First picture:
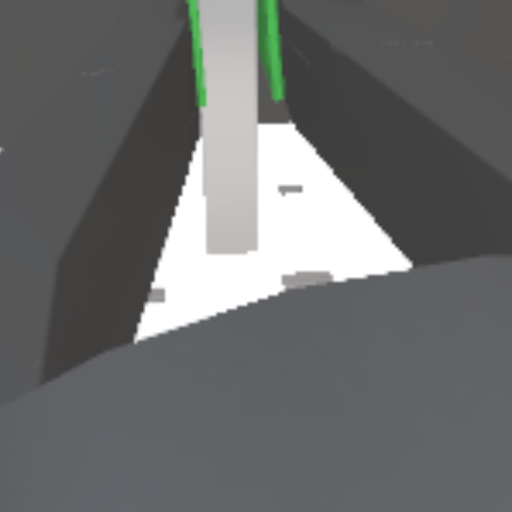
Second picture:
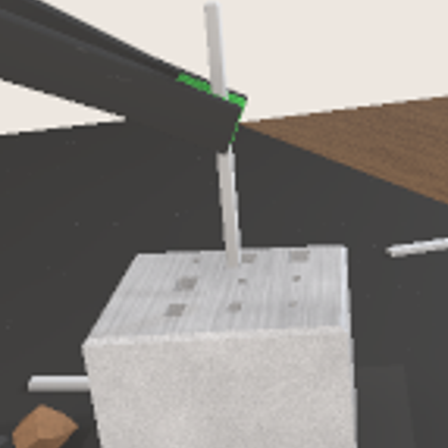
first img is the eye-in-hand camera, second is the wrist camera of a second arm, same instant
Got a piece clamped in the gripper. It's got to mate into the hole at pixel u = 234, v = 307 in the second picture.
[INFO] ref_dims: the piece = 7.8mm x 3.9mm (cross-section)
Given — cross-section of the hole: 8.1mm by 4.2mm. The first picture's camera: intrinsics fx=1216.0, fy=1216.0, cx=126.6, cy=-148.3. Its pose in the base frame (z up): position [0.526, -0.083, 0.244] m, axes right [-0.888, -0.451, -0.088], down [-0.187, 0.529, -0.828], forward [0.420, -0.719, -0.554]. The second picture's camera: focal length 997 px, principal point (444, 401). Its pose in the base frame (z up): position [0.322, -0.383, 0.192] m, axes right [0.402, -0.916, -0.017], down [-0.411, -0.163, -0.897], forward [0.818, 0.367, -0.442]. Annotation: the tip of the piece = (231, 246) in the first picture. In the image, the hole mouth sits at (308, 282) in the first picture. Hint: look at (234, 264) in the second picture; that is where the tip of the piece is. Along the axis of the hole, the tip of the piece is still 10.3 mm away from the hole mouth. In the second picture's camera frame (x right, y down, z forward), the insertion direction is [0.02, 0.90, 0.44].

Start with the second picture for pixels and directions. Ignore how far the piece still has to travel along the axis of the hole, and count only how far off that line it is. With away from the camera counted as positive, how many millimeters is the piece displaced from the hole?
11.6 mm
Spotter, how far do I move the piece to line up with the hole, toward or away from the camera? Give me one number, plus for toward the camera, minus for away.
+11.6 mm
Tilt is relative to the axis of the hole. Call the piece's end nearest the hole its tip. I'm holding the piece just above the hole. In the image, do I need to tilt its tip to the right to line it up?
Yes
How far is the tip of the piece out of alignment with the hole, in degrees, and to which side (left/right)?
2 degrees, left
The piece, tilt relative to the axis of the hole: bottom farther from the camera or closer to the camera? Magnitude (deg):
2 degrees farther
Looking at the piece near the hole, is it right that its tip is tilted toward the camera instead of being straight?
No
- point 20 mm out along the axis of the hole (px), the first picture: (307, 197)
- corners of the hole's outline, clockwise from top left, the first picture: (280, 273), (331, 269), (336, 291), (284, 295)
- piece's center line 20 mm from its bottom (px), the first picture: (229, 153)
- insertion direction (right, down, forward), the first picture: [0.09, 0.83, 0.55]
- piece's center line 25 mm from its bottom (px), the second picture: (227, 189)
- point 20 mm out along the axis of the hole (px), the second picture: (227, 247)
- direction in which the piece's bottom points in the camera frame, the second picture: [-0.02, 0.89, 0.46]
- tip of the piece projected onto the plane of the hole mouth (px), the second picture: (237, 294)
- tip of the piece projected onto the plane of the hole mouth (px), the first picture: (234, 288)
